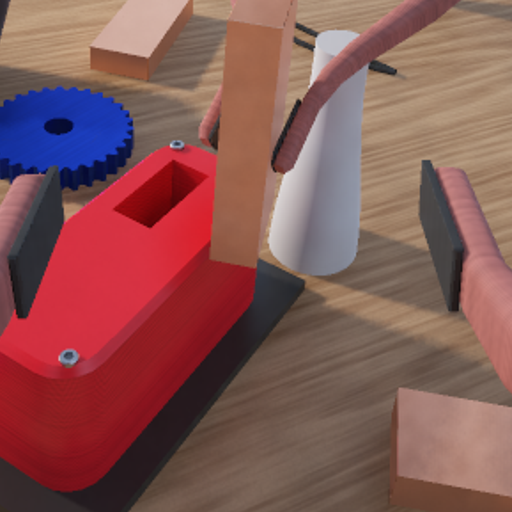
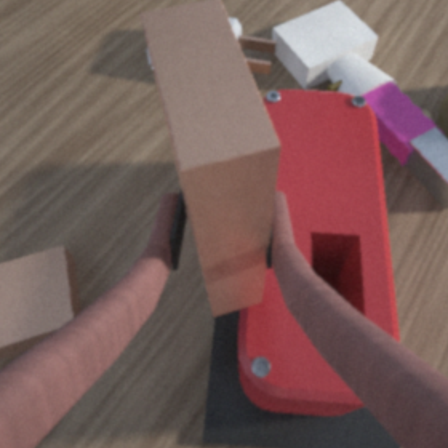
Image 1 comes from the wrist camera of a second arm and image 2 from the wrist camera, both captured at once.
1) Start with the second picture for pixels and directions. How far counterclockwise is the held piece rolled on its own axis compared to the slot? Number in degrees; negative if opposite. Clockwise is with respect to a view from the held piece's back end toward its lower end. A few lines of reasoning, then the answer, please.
Across its lower end, its midline runs from (199, 262) to (245, 249)
Matched to the slot, that would run from (199, 254) to (246, 257)
So it's rolled about 21° counterclockwise
Final answer: 21

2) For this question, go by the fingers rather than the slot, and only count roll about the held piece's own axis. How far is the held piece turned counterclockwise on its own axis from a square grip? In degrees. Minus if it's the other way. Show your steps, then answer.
Across its lower end, its midline runs from (199, 262) to (245, 249)
Square in the fingers, that would run from (198, 256) to (246, 255)
So it's rolled about 16° counterclockwise
Final answer: 16
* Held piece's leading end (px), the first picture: (243, 229)
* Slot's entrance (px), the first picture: (162, 192)
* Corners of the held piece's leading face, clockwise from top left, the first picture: (231, 193), (273, 200), (255, 268), (209, 260)
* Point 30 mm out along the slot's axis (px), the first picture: (165, 98)
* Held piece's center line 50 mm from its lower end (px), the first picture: (260, 56)
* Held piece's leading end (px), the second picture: (222, 256)
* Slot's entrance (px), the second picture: (337, 286)
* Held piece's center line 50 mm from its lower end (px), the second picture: (210, 139)
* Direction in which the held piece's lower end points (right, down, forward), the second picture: [0.01, 0.55, 0.84]
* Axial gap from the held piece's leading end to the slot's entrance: 4.4 mm
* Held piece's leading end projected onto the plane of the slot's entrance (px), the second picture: (223, 262)
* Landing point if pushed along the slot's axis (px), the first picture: (241, 242)
